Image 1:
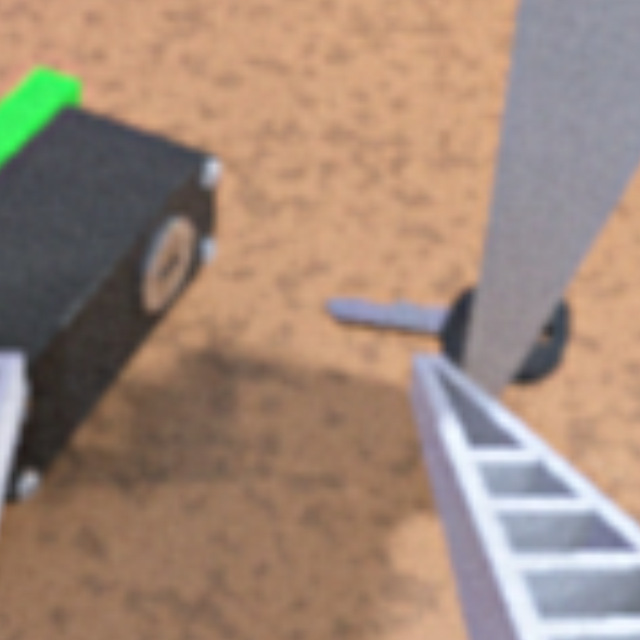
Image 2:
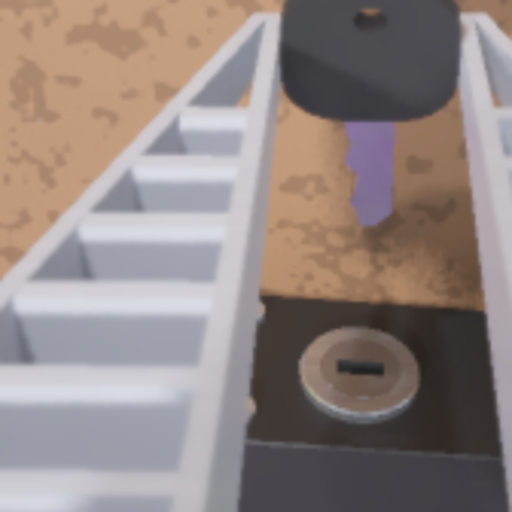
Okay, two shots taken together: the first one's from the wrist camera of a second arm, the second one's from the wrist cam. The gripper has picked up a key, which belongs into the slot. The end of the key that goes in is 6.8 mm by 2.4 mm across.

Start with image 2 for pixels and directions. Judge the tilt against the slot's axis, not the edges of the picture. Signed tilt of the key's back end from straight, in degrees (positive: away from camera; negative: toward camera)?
-15°
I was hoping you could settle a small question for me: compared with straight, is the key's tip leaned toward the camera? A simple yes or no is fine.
No
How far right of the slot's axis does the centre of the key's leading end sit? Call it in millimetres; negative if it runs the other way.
-2
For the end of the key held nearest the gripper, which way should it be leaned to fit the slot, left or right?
right
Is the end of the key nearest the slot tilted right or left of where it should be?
right
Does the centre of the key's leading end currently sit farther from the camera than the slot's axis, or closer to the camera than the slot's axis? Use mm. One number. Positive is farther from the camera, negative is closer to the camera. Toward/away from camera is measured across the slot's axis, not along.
-4
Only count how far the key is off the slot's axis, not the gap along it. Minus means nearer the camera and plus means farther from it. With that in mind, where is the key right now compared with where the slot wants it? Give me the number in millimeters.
-4 mm
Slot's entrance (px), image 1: [169, 266]
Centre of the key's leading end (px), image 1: [328, 306]
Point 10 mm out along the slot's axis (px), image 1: [216, 284]
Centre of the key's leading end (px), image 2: [366, 219]
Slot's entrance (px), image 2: [360, 368]
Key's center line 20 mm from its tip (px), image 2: [368, 124]
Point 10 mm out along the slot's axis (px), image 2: [366, 319]
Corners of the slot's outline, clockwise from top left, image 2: [337, 359], [383, 362], [383, 376], [337, 373]
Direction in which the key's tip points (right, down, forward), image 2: [0.00, 0.74, 0.67]
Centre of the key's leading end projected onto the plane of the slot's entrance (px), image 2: [348, 384]
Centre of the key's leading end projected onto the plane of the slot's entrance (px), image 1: [175, 246]
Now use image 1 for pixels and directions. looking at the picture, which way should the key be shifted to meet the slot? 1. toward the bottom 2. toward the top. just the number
1
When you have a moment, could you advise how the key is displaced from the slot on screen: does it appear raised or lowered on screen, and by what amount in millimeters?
Raised, 4 mm
